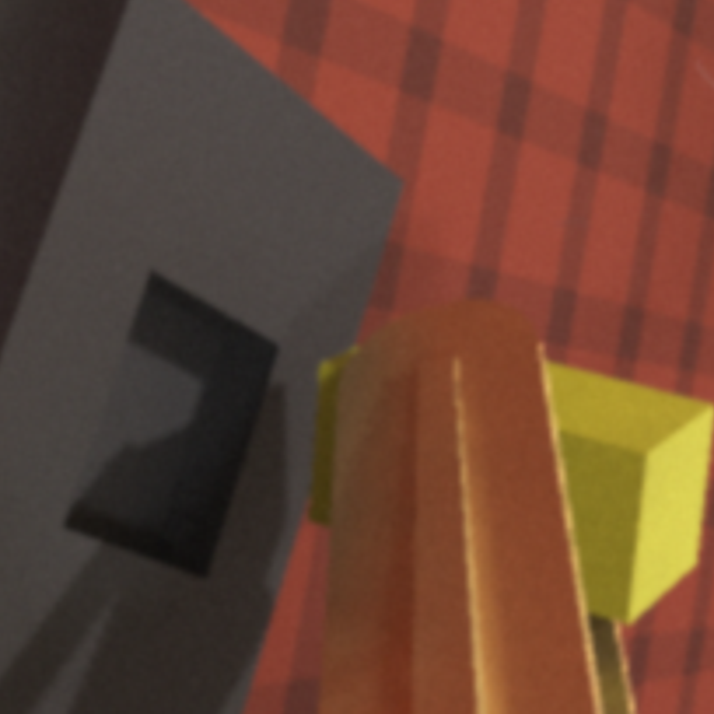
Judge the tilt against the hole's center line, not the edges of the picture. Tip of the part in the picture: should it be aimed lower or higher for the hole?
lower
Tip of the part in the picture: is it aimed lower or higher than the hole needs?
higher
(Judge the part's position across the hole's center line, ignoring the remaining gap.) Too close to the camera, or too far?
Too far.
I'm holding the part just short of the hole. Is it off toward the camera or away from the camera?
It's off away from the camera.
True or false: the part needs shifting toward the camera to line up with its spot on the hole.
True
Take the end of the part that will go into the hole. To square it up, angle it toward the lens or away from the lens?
Away from the lens
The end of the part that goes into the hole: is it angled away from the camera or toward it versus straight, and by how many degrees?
Toward the camera, 3°
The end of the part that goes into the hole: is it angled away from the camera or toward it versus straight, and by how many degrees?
Toward the camera, 3°
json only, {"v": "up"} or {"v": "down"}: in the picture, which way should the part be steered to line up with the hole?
{"v": "down"}
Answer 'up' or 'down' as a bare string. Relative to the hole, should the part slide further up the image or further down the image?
down
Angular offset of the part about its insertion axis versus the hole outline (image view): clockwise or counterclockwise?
counterclockwise
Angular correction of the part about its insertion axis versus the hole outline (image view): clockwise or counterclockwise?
clockwise
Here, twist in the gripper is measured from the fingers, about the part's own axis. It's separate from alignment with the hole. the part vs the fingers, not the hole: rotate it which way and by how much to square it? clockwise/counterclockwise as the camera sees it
counterclockwise, 26°
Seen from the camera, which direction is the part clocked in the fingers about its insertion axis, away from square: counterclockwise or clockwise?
clockwise
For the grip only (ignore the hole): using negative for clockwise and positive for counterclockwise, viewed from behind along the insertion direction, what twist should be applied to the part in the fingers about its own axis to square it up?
26°
